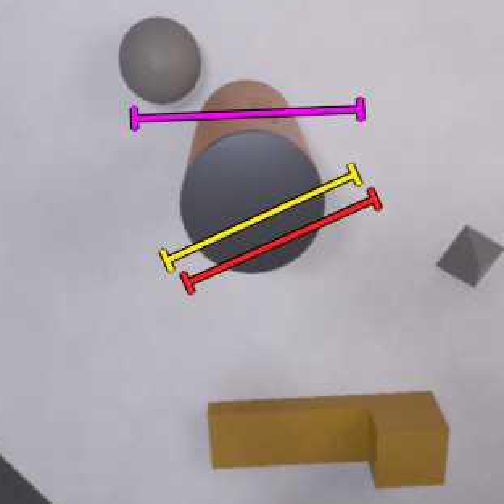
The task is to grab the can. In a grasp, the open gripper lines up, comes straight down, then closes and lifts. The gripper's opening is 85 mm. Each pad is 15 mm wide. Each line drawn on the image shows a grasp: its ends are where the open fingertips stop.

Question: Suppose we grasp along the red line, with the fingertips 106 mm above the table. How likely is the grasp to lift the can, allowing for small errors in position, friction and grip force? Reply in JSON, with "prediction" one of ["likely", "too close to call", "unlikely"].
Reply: {"prediction": "unlikely"}
